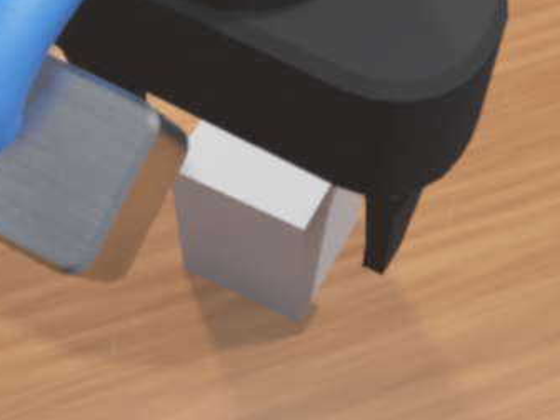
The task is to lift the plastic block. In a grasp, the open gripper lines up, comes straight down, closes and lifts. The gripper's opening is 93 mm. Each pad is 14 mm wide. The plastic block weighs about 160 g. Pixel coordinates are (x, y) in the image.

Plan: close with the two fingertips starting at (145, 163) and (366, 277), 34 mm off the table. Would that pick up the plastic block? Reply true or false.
true
